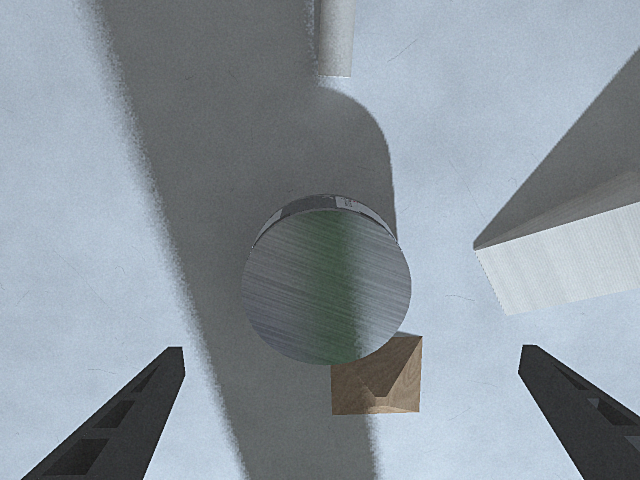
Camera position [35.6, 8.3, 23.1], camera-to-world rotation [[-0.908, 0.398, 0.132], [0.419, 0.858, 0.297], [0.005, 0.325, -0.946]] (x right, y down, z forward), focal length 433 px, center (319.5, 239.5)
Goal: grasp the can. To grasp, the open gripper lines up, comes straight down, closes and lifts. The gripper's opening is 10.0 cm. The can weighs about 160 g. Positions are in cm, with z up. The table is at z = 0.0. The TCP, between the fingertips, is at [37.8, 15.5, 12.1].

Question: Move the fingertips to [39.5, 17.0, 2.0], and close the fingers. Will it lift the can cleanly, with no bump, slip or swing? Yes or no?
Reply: Yes

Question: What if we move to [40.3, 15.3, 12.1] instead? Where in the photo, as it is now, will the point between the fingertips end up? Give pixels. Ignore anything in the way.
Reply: [272, 382]

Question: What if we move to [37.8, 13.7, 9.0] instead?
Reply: [325, 268]
